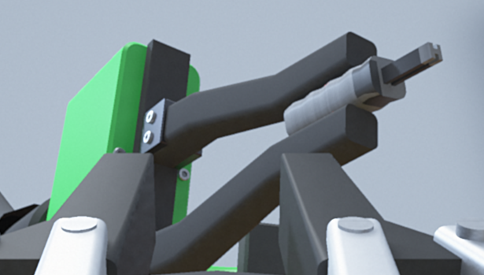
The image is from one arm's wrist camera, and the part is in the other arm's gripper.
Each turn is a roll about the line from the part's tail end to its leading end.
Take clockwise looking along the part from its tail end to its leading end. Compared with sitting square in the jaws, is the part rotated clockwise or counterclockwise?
Clockwise
